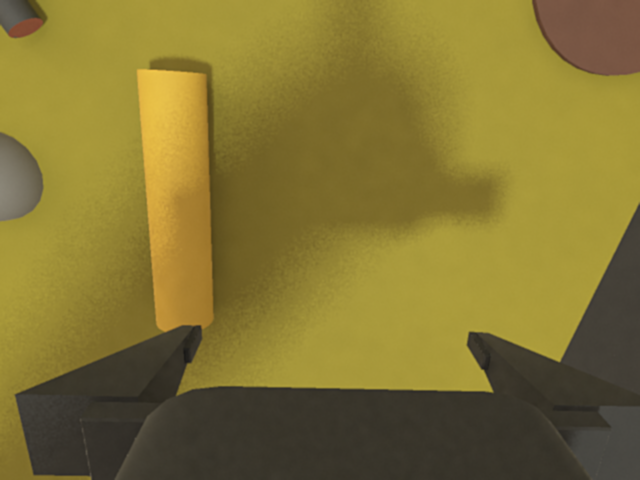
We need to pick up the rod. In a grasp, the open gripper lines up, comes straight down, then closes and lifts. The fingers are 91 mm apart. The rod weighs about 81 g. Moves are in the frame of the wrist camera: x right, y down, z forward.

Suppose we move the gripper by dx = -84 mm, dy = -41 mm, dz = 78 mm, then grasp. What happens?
It's held firmly, and lifts cleanly.

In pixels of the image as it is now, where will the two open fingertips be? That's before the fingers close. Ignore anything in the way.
(83, 222) and (258, 227)

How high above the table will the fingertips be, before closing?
9 mm

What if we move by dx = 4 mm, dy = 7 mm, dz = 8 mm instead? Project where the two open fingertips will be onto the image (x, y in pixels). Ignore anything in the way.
(220, 346) and (471, 351)

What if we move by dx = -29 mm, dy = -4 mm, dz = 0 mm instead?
(117, 320) and (383, 326)

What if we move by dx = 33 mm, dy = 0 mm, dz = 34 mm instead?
(302, 314) and (516, 319)

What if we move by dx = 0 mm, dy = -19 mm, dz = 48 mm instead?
(231, 267) and (431, 272)

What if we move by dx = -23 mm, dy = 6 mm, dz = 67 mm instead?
(193, 315) and (375, 320)

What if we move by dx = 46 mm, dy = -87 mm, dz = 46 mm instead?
(332, 115) and (532, 122)
